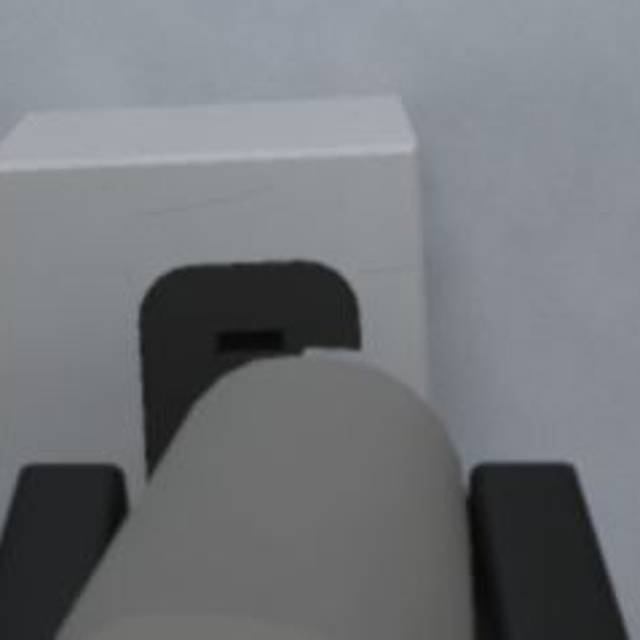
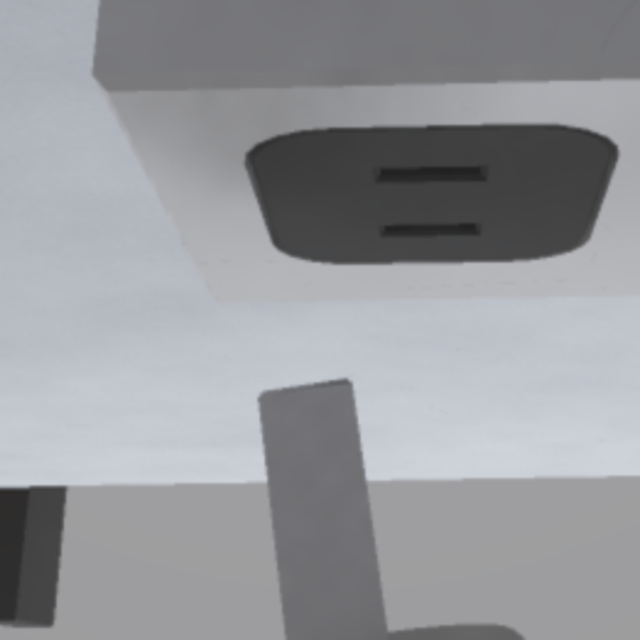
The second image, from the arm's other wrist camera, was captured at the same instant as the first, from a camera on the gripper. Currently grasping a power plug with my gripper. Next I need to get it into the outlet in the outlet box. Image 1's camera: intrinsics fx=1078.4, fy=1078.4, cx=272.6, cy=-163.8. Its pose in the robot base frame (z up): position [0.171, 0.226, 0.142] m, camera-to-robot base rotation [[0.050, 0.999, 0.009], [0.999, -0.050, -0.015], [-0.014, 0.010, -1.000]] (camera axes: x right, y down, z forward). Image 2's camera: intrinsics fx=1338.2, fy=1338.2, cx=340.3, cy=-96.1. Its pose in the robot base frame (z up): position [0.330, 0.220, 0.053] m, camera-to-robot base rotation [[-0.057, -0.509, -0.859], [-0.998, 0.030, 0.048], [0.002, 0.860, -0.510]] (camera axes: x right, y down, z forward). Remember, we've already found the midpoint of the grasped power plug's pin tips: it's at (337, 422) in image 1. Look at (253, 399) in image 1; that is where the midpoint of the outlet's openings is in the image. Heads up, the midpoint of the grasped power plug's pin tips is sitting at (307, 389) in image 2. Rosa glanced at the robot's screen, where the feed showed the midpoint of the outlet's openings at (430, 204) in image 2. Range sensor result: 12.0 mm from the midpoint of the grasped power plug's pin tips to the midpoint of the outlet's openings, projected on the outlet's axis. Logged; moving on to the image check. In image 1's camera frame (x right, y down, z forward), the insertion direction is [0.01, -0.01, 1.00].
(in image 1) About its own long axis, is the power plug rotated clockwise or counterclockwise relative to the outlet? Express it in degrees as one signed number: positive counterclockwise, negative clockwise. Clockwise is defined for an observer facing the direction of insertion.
-2
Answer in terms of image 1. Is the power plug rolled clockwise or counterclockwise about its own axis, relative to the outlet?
Clockwise
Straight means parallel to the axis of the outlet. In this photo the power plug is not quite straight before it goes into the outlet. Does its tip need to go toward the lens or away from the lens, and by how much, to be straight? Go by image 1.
Toward the lens, 8°
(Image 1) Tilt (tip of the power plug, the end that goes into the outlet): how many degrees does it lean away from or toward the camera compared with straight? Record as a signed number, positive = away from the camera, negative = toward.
8°
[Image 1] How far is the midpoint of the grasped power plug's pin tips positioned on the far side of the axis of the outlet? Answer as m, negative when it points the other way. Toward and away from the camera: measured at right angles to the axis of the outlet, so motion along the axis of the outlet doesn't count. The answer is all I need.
-0.0041
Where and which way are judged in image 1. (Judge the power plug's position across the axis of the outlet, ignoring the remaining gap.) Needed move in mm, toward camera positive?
-4.1 mm
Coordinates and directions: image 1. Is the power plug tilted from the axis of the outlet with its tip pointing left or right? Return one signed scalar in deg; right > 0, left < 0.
8
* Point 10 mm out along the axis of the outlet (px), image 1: (249, 451)
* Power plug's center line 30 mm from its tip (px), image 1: (297, 585)
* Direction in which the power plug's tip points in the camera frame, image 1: [0.16, 0.13, 0.98]
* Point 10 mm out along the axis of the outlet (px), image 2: (435, 345)
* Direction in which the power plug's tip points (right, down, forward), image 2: [-0.15, -0.91, 0.38]
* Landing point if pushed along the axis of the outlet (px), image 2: (309, 222)
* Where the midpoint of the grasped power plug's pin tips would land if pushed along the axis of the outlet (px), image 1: (332, 363)
